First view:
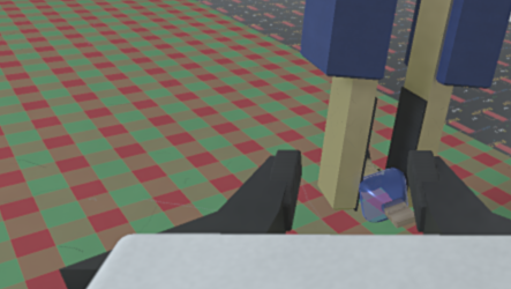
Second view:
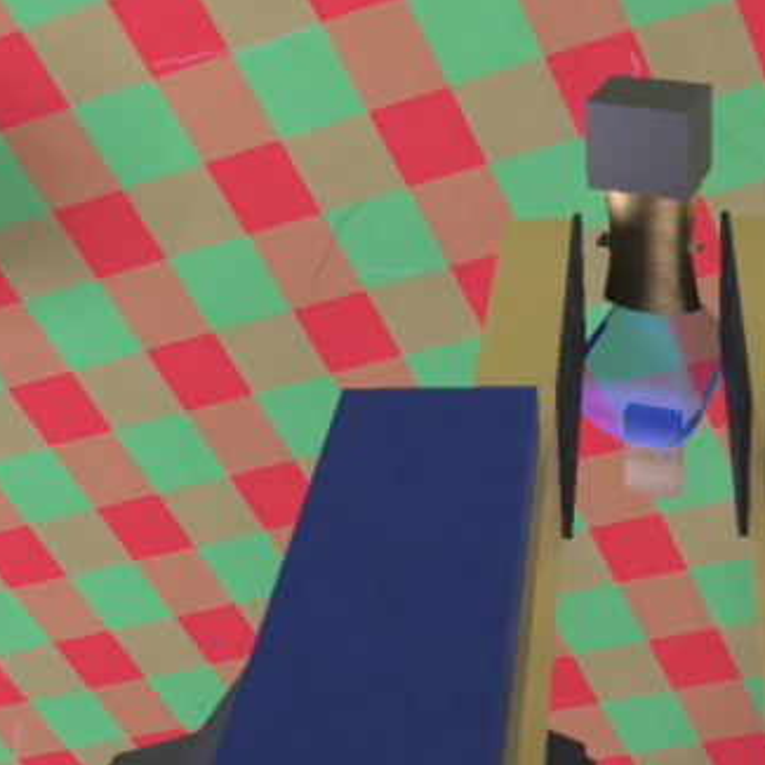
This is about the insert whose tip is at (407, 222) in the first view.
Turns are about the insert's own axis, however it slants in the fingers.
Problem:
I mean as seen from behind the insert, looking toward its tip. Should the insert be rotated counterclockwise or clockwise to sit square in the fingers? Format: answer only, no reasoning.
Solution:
Counterclockwise

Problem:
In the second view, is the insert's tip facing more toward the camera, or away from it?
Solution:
Away

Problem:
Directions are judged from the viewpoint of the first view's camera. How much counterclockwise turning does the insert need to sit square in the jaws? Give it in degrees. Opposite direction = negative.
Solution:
-18.5
